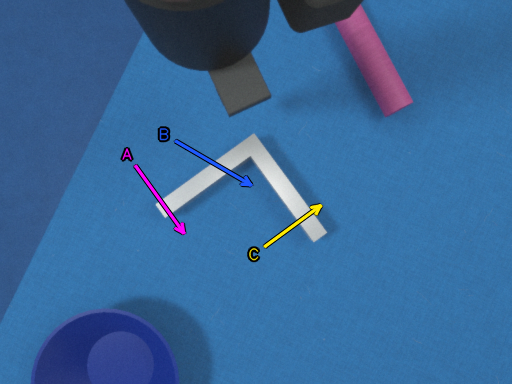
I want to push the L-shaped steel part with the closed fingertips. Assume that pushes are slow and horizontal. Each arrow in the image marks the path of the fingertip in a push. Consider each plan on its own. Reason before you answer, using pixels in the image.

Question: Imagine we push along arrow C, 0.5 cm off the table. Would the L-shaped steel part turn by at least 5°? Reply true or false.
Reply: Center of mass: (247, 184)
Path: (265, 246) to (320, 205)
Looking along the push, its line passes 6.4 cm right of the center of mass.
Pushing on the right turns it counterclockwise.
Answer: true

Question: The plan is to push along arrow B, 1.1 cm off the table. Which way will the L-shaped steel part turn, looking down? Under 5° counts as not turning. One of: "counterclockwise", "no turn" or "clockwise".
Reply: Center of mass: (247, 184)
Path: (176, 141) to (250, 184)
Looking along the push, its line passes 0.2 cm left of the center of mass.
That leaves almost no lever to turn it.
Answer: no turn
